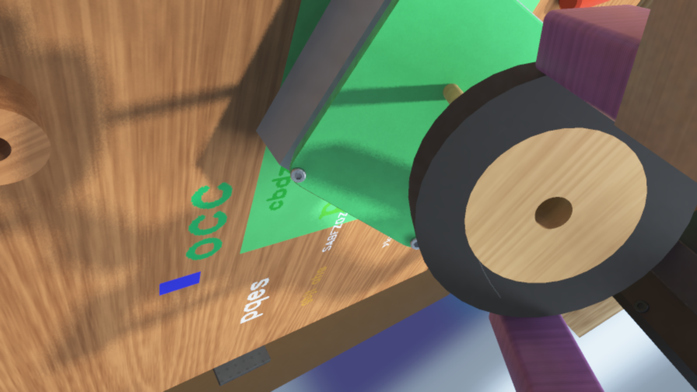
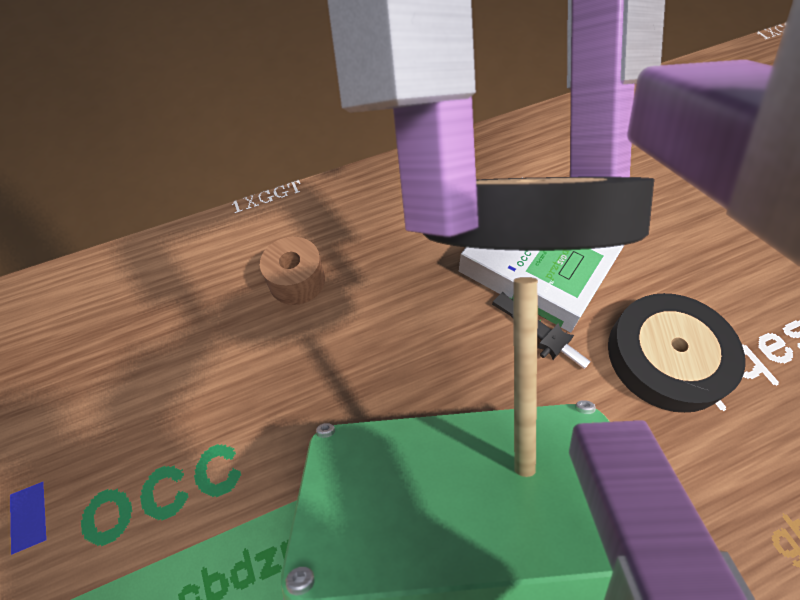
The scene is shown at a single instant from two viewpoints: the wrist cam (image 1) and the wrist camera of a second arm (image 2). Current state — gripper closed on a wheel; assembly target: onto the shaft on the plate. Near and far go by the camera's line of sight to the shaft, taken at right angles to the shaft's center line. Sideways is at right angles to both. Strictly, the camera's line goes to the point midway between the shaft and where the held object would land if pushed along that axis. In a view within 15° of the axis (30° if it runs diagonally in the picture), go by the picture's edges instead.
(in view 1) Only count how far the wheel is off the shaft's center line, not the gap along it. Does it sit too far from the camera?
Yes.
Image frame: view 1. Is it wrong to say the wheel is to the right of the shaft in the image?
No
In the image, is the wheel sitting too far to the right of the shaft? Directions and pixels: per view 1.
Yes
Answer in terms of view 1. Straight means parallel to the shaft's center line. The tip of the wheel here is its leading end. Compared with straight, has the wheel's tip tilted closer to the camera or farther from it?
Farther from the camera.
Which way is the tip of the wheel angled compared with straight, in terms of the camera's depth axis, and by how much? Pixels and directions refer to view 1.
Away from the camera, 3°
